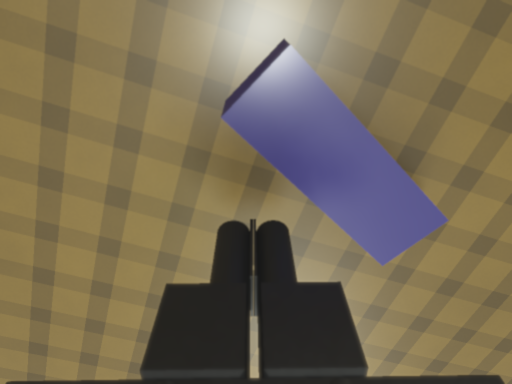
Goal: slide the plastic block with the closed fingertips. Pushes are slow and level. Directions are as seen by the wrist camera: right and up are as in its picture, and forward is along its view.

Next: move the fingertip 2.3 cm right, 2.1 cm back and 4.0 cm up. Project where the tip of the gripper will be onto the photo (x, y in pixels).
[325, 121]

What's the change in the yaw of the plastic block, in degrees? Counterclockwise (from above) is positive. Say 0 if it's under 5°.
-38
